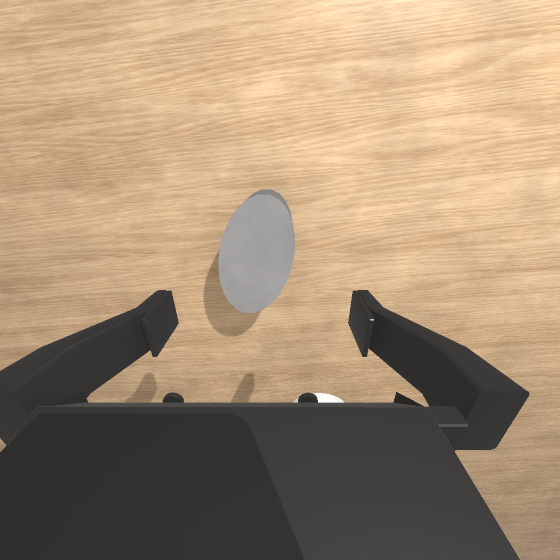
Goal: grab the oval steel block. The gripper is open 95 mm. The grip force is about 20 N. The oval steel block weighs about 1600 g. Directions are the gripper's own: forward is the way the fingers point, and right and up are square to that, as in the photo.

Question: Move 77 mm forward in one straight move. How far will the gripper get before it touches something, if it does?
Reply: All the way

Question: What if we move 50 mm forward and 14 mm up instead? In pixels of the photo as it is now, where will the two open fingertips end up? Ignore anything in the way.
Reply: (199, 253) and (334, 252)

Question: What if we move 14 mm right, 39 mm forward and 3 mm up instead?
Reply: (217, 273) and (356, 273)
